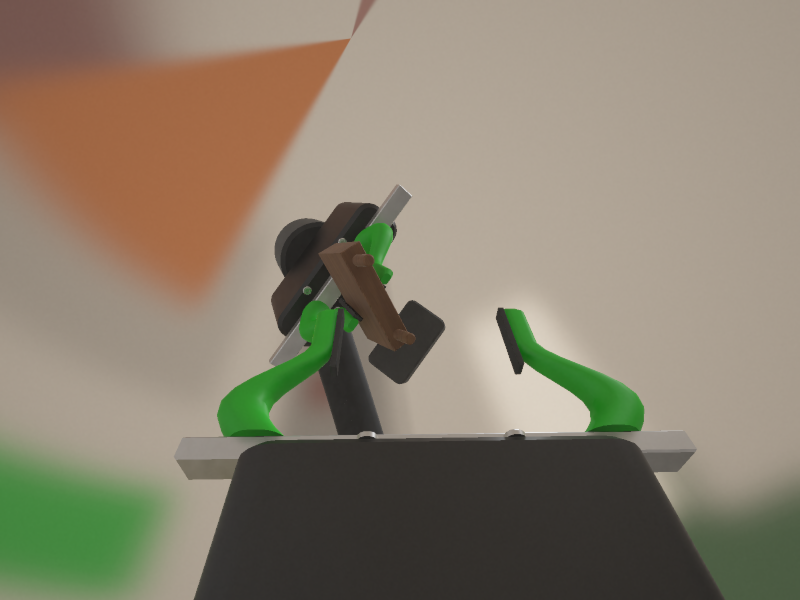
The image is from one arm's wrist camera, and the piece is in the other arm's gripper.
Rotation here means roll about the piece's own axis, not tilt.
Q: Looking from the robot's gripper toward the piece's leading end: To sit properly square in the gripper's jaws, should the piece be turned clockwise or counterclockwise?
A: Clockwise
